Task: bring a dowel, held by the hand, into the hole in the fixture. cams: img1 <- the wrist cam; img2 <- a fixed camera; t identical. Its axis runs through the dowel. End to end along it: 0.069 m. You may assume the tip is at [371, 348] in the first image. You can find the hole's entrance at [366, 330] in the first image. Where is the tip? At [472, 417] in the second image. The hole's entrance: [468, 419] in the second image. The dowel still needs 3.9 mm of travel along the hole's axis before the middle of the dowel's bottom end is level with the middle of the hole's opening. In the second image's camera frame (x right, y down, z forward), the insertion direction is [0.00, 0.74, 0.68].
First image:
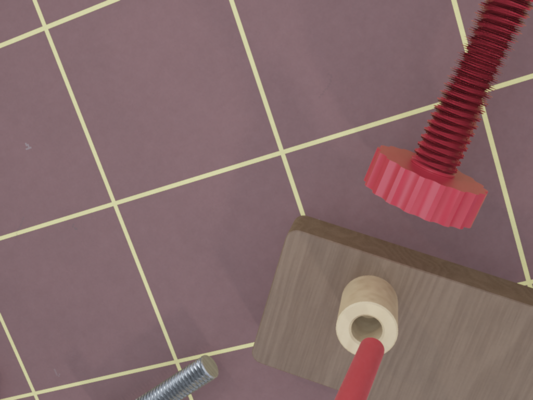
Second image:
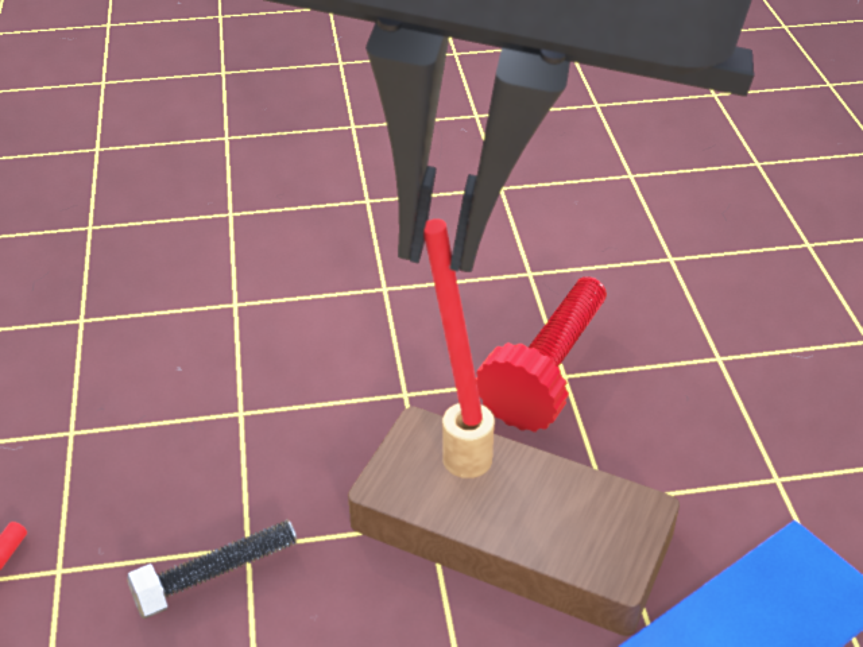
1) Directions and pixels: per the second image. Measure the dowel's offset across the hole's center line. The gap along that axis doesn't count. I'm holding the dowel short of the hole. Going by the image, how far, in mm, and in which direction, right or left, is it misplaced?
1.2 mm, right
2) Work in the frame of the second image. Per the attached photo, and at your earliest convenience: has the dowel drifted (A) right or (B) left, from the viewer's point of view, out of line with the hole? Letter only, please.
A
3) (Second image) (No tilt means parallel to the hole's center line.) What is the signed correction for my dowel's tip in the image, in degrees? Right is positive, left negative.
-9°
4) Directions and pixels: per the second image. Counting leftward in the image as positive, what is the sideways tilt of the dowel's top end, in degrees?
9°
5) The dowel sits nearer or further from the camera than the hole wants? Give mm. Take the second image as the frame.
Nearer, 2.8 mm.
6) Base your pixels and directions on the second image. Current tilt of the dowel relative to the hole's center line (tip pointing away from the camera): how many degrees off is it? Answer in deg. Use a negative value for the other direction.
-1
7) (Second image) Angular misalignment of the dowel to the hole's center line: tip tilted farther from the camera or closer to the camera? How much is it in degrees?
1 degree closer
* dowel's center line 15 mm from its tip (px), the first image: [358, 381]
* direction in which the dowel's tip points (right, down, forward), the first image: [0.34, -0.26, 0.90]
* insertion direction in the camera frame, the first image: [0.19, -0.26, 0.95]
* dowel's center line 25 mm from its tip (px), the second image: [459, 354]
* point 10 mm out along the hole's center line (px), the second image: [469, 395]
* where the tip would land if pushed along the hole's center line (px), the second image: [472, 427]
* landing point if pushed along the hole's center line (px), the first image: [372, 341]
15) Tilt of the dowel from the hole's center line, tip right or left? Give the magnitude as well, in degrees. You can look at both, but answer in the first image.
9 degrees right
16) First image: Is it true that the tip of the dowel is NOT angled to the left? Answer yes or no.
yes
